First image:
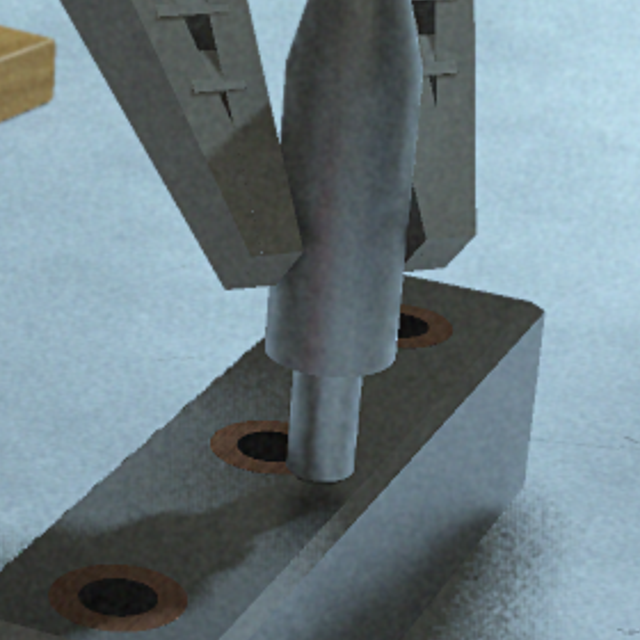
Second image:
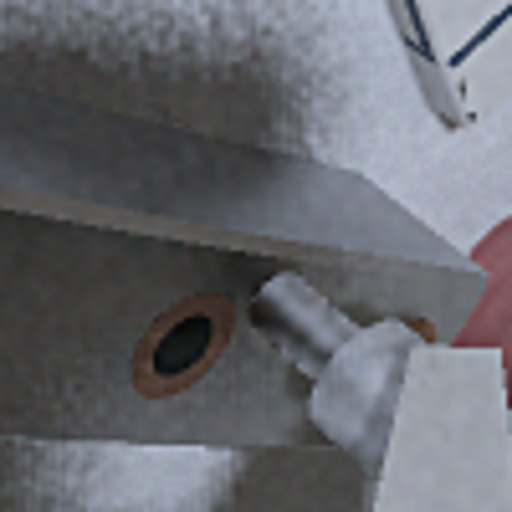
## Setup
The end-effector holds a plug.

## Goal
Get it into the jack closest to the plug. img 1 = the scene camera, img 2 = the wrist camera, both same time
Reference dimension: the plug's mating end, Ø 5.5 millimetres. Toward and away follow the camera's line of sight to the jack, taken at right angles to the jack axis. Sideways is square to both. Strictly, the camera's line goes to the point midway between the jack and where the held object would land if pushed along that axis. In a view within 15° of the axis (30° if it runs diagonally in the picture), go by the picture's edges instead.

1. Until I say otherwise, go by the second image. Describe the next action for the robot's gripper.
Move the plug 7.6 mm down in the image and 2.5 mm towards the camera. Then push it straight in.
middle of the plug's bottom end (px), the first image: (319, 475)
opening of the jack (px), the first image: (272, 447)
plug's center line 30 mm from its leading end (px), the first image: (349, 121)
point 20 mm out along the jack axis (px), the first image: (289, 221)
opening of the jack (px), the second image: (183, 345)
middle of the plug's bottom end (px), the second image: (268, 295)
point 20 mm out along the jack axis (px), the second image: (353, 503)
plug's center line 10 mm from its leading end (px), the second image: (352, 368)
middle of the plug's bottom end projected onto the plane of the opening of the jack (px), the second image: (260, 287)
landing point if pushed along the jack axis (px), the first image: (318, 487)
